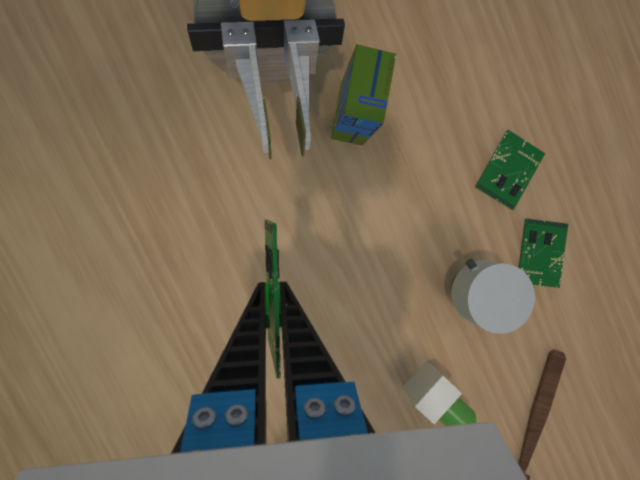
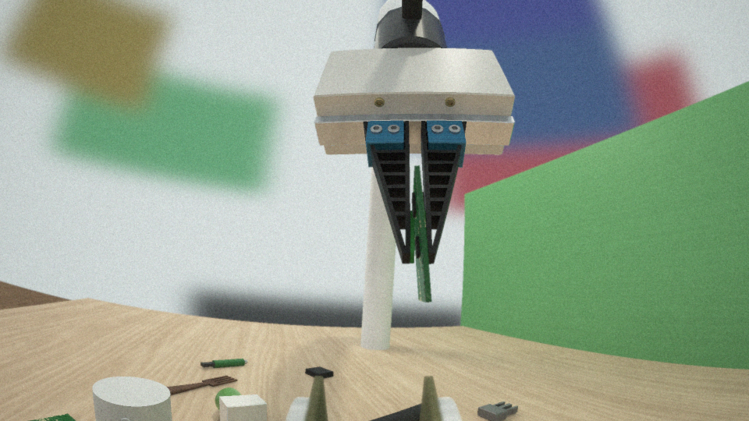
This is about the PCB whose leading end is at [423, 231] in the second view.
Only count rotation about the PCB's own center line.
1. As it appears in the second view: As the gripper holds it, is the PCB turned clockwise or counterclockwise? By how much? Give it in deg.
Counterclockwise, 5°
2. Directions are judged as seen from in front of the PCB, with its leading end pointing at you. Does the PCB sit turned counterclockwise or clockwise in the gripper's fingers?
Counterclockwise
